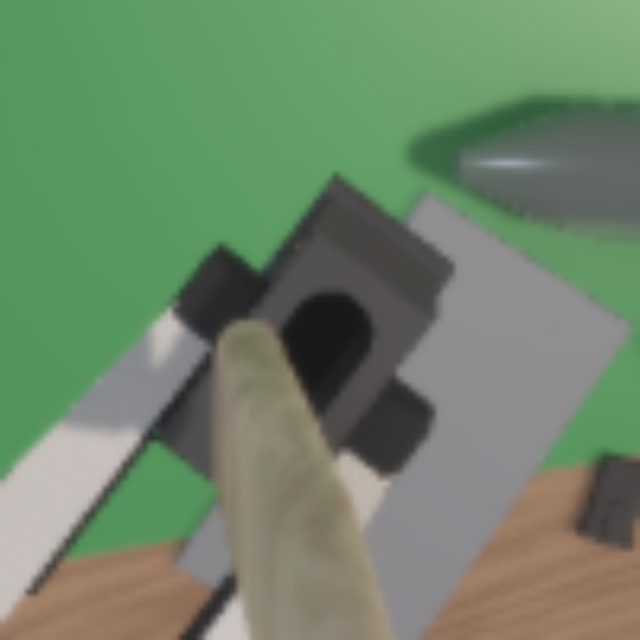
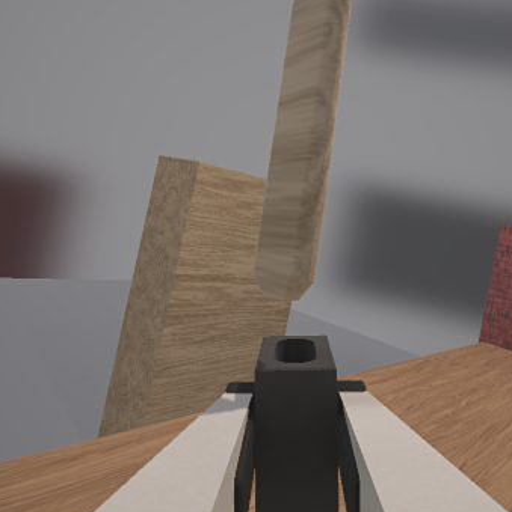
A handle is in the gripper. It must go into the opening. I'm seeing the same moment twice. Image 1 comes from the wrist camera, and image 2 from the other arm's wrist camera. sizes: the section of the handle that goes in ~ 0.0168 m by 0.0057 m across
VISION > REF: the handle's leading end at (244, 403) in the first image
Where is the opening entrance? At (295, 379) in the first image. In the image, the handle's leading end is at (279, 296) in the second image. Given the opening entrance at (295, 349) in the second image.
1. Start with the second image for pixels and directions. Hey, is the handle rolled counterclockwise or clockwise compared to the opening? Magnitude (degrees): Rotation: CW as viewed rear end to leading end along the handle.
Counterclockwise, 36.6°
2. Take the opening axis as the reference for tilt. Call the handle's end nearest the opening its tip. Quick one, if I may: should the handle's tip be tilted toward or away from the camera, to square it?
Away
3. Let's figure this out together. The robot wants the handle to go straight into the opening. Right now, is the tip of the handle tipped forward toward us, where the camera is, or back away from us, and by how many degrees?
Forward toward us, 3.6 degrees.
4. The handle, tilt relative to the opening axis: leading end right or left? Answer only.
Left
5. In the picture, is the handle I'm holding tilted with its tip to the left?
Yes
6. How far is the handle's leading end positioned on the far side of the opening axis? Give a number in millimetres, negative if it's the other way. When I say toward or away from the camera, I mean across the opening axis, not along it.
-2.6
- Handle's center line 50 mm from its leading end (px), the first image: (294, 561)
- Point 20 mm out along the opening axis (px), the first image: (280, 418)
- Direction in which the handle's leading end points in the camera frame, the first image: [-0.14, 0.00, 0.99]
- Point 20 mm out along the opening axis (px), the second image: (294, 249)
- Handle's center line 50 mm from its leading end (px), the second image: (313, 54)
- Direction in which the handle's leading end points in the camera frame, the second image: [-0.14, 0.98, -0.12]
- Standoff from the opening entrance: 11.0 mm
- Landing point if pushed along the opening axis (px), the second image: (280, 353)
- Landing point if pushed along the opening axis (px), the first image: (254, 383)
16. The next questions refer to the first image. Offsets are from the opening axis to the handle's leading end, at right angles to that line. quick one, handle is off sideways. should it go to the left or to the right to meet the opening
to the right
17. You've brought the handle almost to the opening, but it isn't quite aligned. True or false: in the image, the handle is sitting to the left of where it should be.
True
